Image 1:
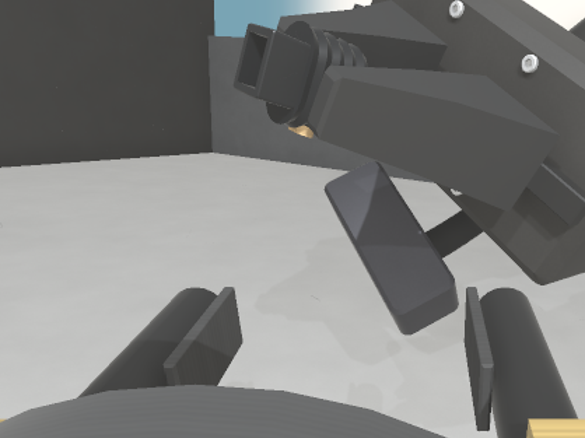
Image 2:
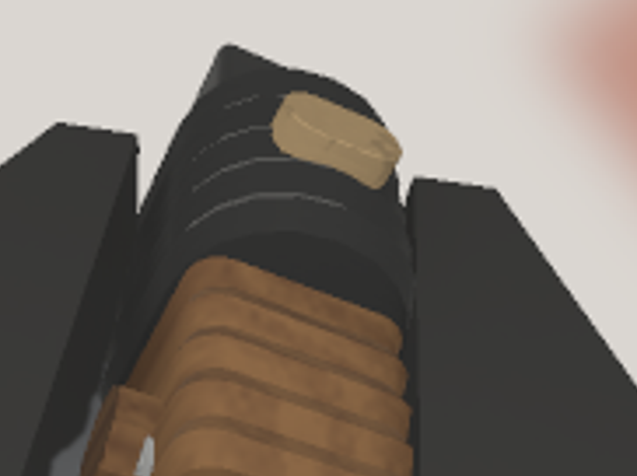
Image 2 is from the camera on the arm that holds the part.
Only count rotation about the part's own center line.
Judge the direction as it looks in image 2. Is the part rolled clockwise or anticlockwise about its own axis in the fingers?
clockwise
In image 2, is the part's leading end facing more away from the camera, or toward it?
away
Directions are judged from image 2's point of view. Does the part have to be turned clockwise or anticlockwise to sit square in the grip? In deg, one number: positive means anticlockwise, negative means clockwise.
18
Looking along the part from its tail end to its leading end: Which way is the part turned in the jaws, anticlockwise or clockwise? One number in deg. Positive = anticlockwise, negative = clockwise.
-18
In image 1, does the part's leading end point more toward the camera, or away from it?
toward
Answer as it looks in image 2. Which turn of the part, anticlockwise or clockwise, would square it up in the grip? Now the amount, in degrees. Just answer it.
anticlockwise, 18 degrees
